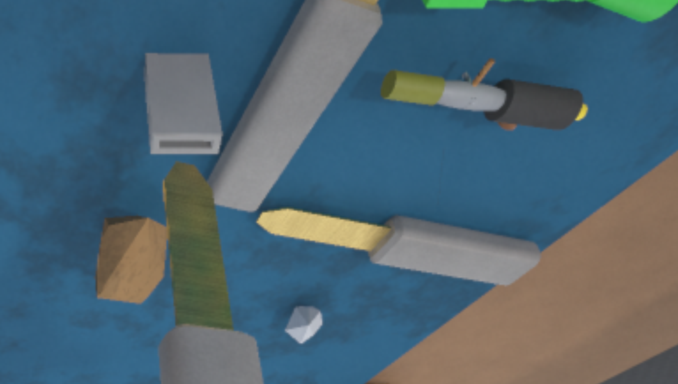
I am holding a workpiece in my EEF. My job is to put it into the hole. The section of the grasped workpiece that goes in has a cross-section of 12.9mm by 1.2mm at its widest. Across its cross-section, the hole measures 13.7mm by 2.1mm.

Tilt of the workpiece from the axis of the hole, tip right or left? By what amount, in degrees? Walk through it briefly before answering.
Tip at (184, 164)
50 mm back along its center line: (204, 327)
If it were straight, that would be at (204, 327)
The difference has a component of 0.0 px right
At about 4.74 px/mm, that's 0.0 / 4.74 = 0.0 mm
Its rear end leans asin(0.0 / 50) = 0° that way
Final answer: 0°
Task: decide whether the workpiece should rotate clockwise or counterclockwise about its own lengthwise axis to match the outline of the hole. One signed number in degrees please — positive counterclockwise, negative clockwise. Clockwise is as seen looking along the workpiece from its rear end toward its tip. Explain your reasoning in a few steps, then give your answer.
Across its tip, its midline runs from (175, 162) to (194, 166)
Matched to the hole, that would run from (175, 164) to (194, 164)
So it's rolled about 15° clockwise
Final answer: +15
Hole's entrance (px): (186, 145)
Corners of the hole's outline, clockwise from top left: (160, 141), (212, 141), (211, 148), (159, 148)
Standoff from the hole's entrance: 6.9 mm
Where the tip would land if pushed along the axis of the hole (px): (182, 145)
